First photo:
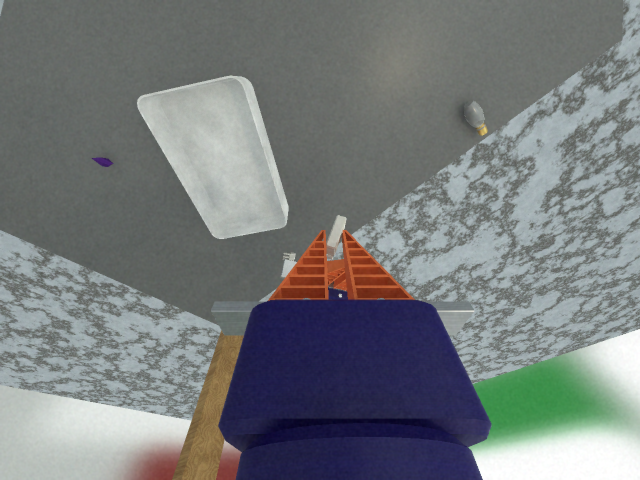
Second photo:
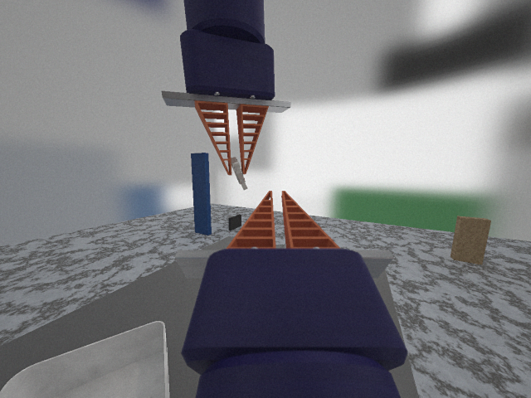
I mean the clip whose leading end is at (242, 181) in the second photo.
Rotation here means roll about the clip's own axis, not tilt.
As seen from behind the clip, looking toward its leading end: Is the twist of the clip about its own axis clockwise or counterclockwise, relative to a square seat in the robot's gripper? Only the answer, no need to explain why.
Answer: Clockwise
